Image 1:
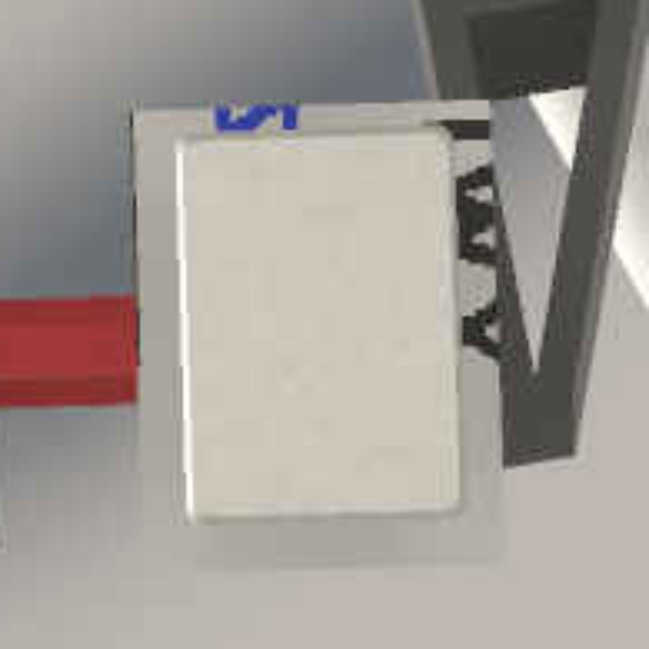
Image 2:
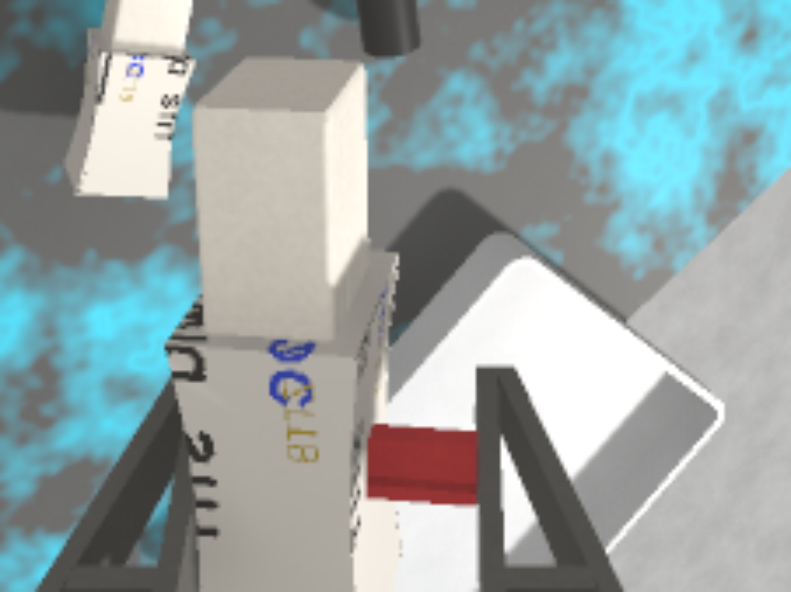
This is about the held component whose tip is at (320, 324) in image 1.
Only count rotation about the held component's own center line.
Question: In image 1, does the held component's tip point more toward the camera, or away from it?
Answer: Toward

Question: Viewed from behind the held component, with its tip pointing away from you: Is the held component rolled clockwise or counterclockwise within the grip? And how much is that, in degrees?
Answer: Counterclockwise, 7.6°
